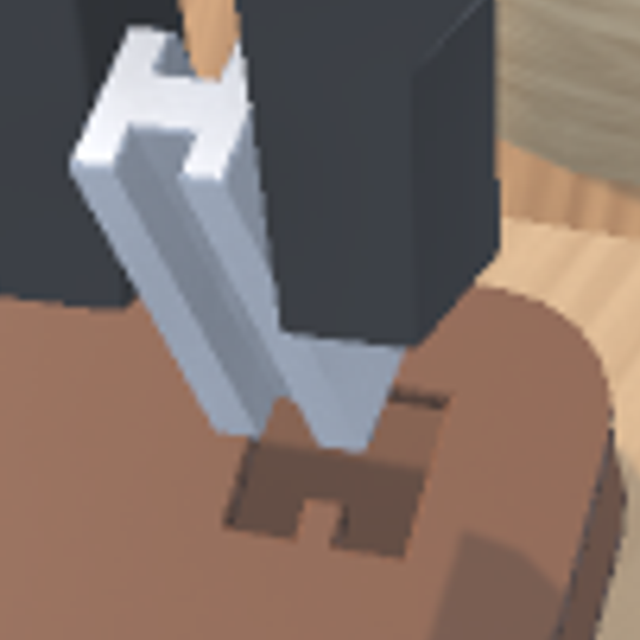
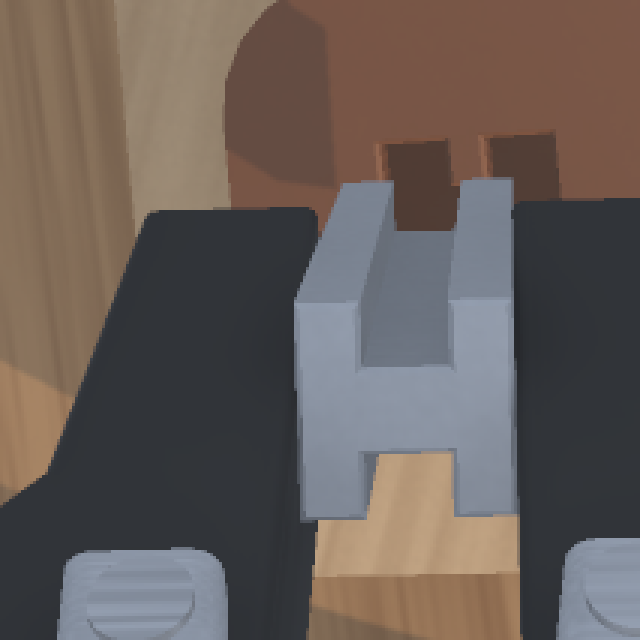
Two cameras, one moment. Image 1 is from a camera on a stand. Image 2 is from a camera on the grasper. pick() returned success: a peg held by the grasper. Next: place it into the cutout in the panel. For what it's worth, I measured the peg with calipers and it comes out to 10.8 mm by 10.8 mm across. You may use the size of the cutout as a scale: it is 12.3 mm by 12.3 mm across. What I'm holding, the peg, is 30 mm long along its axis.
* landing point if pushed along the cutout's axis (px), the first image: [339, 461]
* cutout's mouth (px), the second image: [471, 228]
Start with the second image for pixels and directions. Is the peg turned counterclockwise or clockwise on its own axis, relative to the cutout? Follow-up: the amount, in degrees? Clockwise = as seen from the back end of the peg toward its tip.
clockwise, 4°
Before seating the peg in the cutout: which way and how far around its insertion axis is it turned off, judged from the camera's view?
clockwise 4°
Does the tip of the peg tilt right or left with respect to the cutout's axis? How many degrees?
left, 12°
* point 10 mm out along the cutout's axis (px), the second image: [436, 258]
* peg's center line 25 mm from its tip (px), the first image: [199, 149]
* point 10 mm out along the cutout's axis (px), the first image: [320, 387]
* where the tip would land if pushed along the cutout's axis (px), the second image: [470, 229]
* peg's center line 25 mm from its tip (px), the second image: [410, 381]
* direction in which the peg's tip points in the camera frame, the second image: [0.01, -0.02, 1.00]
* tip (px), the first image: [319, 376]
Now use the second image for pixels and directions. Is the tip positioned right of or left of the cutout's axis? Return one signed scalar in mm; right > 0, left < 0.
-0.1
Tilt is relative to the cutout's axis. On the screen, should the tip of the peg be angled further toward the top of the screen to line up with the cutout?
No
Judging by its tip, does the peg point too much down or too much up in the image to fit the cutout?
up
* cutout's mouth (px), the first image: [337, 461]
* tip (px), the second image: [429, 263]
